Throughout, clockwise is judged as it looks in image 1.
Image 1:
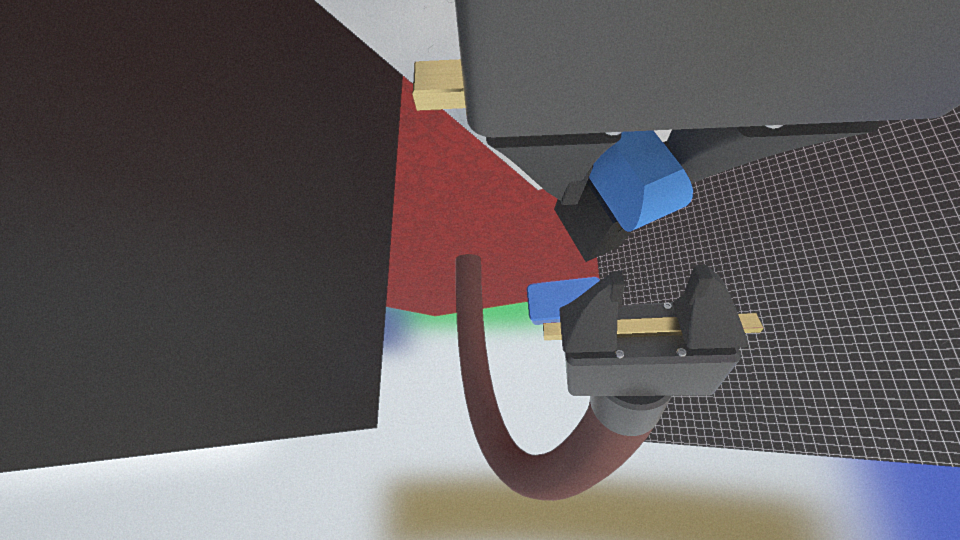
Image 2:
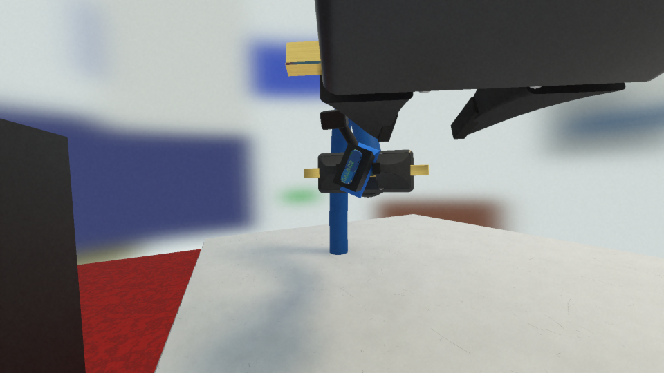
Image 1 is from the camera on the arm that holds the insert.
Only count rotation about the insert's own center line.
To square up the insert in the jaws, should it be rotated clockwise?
Yes
